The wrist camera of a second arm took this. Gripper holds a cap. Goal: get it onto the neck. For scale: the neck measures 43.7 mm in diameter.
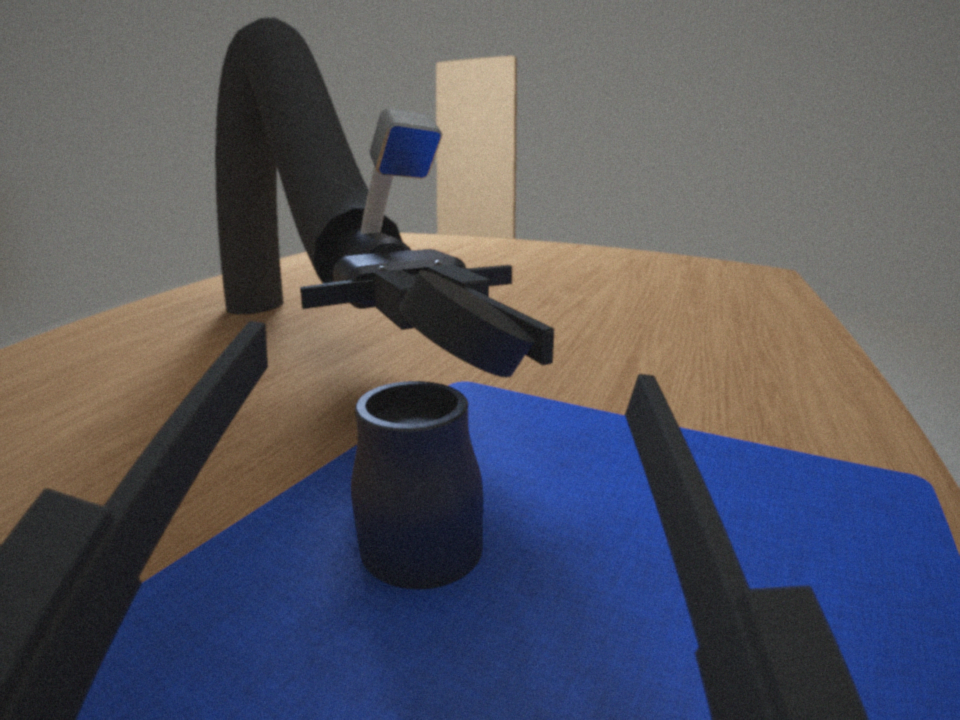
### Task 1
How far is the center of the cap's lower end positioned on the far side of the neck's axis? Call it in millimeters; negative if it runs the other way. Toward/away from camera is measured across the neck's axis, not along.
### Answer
+6.4
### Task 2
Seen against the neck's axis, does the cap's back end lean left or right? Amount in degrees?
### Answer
32 degrees right
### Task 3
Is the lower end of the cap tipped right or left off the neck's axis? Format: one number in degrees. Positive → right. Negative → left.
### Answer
-32
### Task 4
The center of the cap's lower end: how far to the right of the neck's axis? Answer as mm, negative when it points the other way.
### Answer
+17.7
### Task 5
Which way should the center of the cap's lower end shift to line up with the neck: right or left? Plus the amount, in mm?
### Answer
17.7 mm left
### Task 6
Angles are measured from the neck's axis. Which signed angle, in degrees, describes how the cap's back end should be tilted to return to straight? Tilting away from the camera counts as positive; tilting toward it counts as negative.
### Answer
-4°
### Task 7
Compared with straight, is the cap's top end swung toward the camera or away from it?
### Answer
The top end is swung away from the camera.
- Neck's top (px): (411, 402)
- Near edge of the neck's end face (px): (410, 427)
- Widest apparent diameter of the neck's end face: 109 px
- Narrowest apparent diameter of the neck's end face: 46 px
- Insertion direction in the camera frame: [0.00, 0.94, 0.35]
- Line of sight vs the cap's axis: 79 degrees
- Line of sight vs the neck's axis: 65 degrees
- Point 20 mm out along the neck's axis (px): (409, 353)
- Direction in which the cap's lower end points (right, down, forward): [-0.52, 0.83, 0.20]
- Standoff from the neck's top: 22.3 mm
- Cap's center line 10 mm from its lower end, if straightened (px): (455, 314)
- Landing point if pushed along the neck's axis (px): (456, 393)
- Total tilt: 32 degrees
